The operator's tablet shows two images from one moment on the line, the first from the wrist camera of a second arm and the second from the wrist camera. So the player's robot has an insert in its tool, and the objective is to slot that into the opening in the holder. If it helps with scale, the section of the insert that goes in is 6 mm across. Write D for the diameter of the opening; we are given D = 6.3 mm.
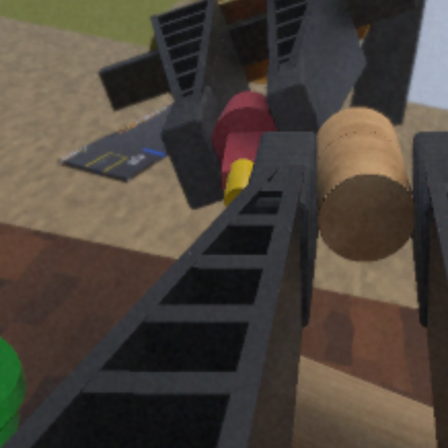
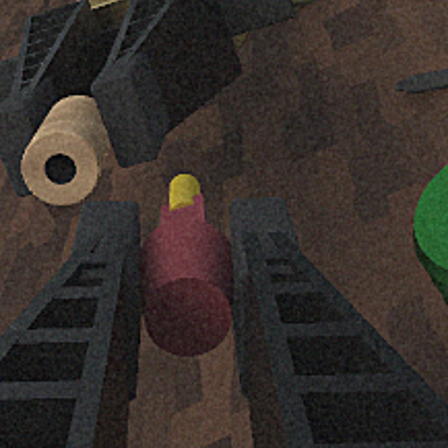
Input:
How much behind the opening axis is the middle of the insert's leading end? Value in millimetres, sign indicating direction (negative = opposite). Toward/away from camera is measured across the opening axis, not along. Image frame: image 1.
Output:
11.9
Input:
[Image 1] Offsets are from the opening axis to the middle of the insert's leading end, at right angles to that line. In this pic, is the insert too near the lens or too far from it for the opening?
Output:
Too far
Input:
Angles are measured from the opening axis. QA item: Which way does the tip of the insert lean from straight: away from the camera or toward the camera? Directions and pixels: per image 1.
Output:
The tip leans 3° toward the camera.
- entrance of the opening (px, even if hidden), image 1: (356,145)
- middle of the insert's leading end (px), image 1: (239,201)
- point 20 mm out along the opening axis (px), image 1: (349,100)
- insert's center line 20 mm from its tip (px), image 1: (245,154)
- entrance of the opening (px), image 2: (60,169)
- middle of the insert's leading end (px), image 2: (184,186)
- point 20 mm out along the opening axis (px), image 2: (38,214)
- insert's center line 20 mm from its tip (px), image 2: (185,240)
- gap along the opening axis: 0.5 mm
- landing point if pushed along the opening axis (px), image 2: (184,185)
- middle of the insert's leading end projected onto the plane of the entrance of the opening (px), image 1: (238,203)
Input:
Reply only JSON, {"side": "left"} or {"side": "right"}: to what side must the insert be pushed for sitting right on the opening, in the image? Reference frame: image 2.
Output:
{"side": "left"}
